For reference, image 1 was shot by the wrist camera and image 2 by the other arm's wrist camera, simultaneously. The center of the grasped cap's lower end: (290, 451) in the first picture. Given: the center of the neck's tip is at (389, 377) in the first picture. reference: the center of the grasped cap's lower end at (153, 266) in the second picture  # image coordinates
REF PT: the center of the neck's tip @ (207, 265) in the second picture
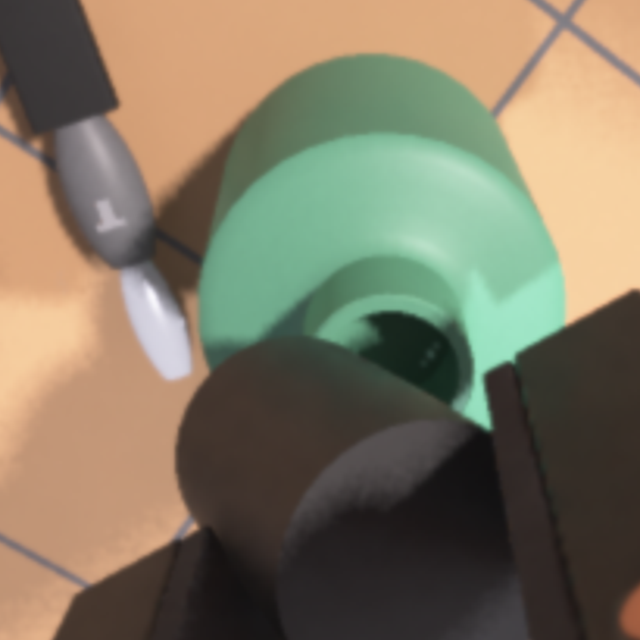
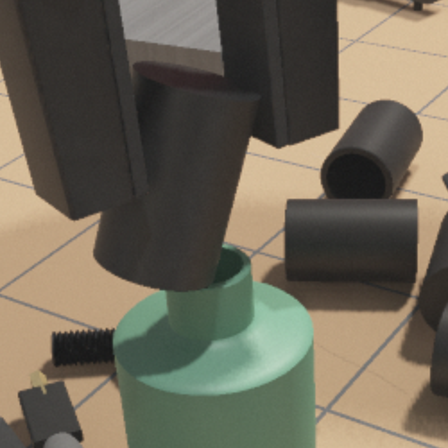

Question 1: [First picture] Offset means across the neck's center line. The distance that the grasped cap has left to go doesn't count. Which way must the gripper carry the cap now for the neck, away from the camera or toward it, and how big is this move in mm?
Toward the camera, 4.9 mm.
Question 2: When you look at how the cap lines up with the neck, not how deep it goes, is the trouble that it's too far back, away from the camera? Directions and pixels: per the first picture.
Yes
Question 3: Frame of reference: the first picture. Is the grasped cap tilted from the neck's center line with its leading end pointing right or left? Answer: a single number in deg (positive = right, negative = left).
-18
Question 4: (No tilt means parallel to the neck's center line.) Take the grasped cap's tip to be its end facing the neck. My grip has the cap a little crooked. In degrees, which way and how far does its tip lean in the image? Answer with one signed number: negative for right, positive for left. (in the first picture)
18°
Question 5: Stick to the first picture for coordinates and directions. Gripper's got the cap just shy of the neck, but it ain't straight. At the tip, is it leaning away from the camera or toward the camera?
Away
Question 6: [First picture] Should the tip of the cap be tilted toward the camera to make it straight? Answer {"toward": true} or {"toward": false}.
{"toward": true}
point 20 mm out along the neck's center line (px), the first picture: (401, 491)
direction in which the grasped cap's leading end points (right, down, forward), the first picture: [-0.35, -0.25, 0.90]
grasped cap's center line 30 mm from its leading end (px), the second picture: (197, 81)
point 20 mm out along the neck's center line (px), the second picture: (197, 154)
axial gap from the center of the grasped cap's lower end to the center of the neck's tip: 3.5 mm
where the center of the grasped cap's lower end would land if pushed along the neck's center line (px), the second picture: (155, 285)
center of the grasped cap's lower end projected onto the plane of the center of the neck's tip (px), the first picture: (291, 432)
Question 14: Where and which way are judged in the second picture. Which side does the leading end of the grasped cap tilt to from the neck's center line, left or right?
left
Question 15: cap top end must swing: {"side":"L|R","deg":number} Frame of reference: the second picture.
{"side":"L","deg":18}
